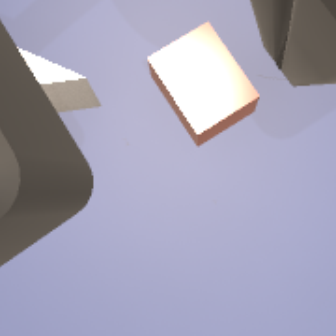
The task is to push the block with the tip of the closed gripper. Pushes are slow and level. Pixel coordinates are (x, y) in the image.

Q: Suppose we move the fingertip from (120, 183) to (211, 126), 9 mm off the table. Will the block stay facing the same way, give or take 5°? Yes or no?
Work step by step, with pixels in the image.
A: In the image, it goes mostly right.
The center of mass is at (202, 85).
The push's line passes below the center of mass.
Pushing right, below the center of mass, turns it counterclockwise.
Answer: No
